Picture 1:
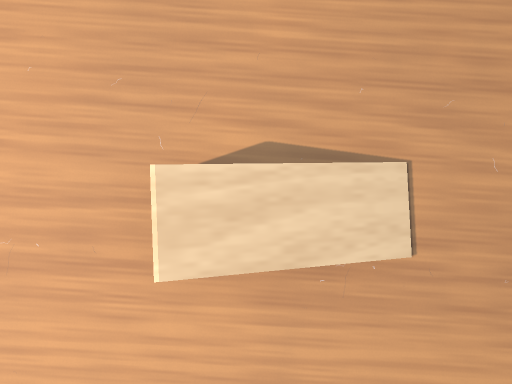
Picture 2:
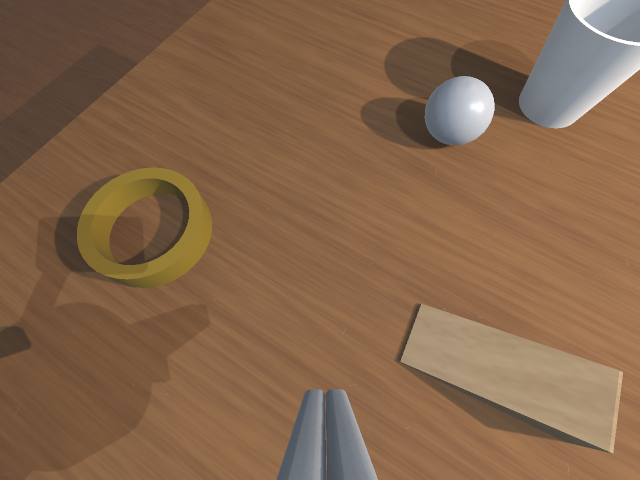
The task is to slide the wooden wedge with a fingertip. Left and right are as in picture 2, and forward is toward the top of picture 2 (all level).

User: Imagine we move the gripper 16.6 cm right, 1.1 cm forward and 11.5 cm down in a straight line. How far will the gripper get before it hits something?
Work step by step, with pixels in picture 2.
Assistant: Path of the gripper's tip: (325, 406) to (591, 376)
Height above the table: 14.6 cm to 3.1 cm
After 18.7 cm, a finger hits the wooden wedge at (590, 390).
Answer: About 18.7 cm
